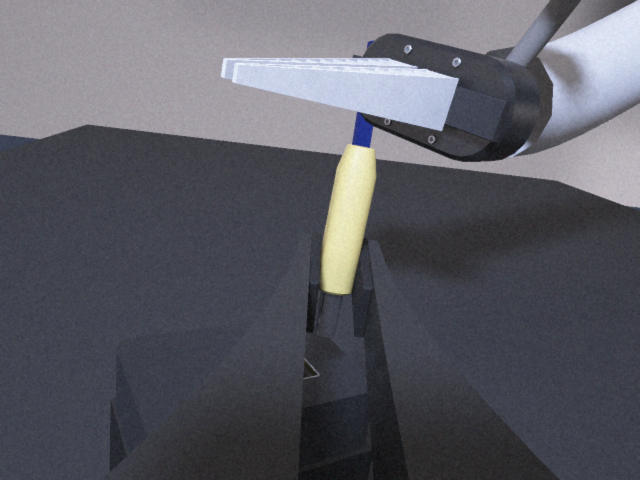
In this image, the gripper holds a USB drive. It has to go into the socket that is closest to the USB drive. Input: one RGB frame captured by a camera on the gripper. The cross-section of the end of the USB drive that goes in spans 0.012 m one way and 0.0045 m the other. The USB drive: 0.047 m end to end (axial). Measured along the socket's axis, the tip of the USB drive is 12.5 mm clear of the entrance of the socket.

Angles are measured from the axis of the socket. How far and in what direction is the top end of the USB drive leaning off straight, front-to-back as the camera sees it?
5° away from the camera

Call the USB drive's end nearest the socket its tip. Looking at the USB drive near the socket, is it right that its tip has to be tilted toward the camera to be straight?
No

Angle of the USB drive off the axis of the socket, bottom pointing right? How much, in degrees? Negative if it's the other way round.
-3

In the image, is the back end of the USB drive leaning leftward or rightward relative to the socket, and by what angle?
Rightward, 3°

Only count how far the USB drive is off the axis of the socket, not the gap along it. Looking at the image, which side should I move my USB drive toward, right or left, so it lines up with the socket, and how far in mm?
Left, 5 mm

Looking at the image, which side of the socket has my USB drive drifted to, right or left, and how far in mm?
Right, 5 mm

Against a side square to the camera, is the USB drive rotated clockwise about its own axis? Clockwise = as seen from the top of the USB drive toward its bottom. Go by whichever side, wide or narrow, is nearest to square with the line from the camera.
no

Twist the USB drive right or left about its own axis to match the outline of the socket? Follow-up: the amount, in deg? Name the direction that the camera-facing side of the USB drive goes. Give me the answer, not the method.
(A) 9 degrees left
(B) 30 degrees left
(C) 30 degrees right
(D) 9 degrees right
C

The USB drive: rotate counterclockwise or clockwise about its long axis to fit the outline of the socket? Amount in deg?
counterclockwise, 30 degrees

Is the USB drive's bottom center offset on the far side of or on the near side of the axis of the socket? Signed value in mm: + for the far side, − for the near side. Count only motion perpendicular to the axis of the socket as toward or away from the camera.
-2

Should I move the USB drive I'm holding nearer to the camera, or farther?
I should move it farther.
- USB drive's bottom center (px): (323, 328)
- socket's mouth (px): (299, 364)
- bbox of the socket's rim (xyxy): [281, 351, 318, 378]
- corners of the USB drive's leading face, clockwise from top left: (314, 318), (331, 321), (333, 339), (315, 336)
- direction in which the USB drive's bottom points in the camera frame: [-0.18, 0.96, 0.22]
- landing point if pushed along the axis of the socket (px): (317, 370)
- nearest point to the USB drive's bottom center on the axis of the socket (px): (305, 322)
